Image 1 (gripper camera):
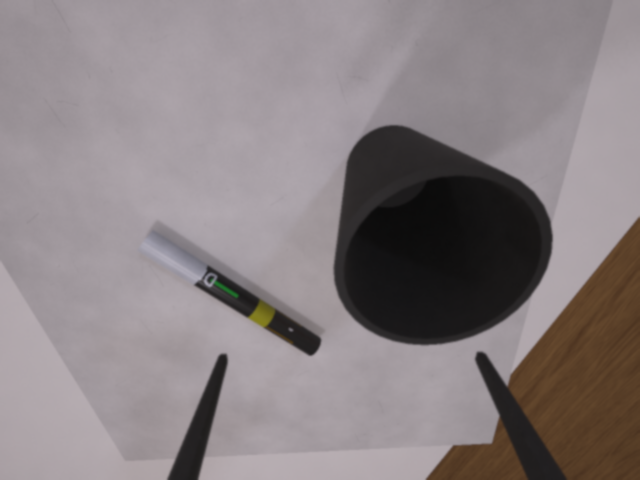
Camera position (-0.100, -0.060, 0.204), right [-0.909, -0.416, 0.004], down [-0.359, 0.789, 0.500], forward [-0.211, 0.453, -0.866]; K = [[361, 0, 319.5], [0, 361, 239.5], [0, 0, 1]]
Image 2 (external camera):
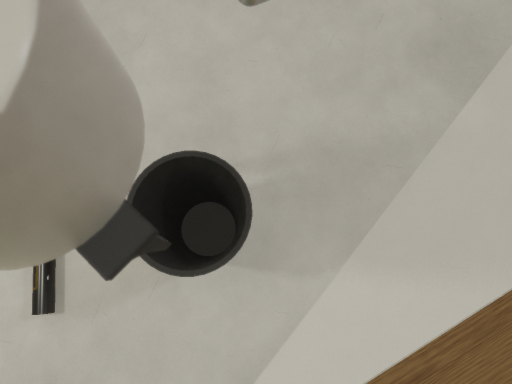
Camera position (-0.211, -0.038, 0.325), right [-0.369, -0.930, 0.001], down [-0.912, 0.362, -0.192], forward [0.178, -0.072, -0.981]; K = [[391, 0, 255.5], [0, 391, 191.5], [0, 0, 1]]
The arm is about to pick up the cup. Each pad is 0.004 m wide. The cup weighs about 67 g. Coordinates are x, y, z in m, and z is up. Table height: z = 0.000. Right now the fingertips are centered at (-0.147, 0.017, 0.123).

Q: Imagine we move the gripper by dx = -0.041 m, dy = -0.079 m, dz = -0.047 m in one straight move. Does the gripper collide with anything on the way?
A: Yes.
